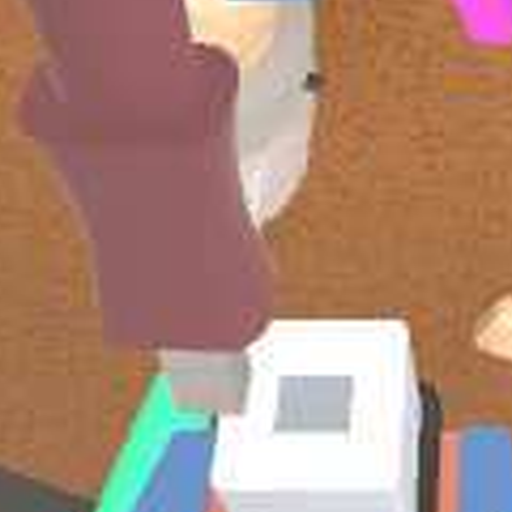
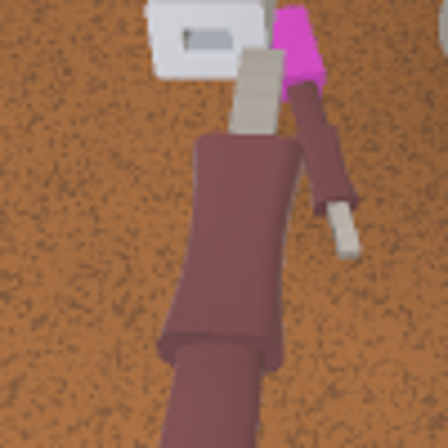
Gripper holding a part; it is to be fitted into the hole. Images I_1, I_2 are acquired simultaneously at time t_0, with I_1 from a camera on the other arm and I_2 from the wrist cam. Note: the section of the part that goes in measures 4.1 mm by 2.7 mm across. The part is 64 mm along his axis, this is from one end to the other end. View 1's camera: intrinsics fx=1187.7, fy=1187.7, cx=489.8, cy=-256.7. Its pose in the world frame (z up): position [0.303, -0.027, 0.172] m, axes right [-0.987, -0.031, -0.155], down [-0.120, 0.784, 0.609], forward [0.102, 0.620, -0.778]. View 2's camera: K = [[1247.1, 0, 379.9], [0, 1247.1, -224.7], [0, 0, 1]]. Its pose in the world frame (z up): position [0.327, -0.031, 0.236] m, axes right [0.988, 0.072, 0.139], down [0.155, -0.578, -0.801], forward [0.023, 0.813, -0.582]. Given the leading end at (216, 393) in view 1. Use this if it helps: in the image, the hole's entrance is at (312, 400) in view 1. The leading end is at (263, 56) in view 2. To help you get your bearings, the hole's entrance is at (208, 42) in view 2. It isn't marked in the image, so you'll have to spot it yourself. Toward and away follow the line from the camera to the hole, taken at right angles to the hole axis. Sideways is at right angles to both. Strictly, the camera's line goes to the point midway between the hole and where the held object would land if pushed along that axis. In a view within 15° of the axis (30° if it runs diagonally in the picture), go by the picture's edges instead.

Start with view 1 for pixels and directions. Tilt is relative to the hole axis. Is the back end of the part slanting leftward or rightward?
It slants rightward.

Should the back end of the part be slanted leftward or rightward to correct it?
It should be slanted leftward.

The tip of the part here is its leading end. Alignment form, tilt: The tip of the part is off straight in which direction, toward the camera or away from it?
The tip is off straight by 3.0° toward the camera.

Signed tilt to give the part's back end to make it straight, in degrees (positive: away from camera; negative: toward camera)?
-3.0°

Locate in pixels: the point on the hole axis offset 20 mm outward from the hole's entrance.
(262, 249)

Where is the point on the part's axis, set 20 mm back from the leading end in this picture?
(163, 207)

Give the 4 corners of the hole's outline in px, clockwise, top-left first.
(279, 374), (351, 373), (346, 428), (272, 428)

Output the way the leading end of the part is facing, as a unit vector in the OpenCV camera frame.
[0.00, 0.81, 0.59]

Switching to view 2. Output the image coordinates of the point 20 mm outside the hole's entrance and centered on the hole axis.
(180, 211)

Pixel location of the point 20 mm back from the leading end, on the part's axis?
(237, 242)

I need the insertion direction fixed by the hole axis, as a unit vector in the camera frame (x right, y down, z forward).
[0.01, -0.55, 0.84]

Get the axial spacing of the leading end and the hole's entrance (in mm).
2.3

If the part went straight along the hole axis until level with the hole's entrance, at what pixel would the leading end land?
(265, 39)

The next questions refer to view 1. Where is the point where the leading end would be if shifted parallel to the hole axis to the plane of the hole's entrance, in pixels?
(222, 408)
